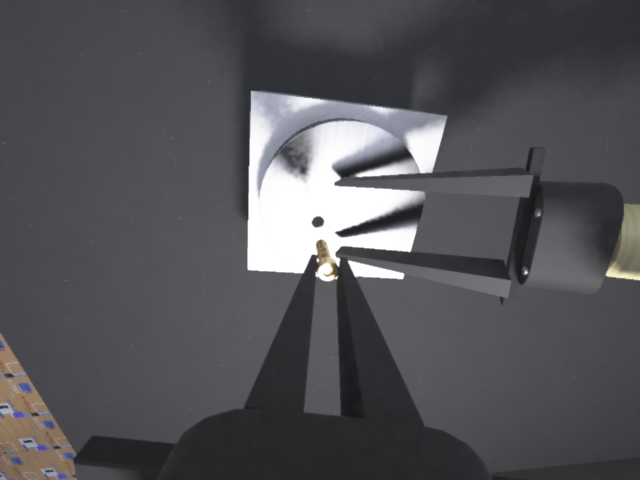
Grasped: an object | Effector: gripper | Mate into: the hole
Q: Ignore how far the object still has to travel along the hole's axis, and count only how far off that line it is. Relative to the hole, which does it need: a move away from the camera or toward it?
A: away

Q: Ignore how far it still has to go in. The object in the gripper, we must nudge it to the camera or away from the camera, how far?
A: Away from the camera, 2 mm.

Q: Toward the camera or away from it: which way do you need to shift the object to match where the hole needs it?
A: Away
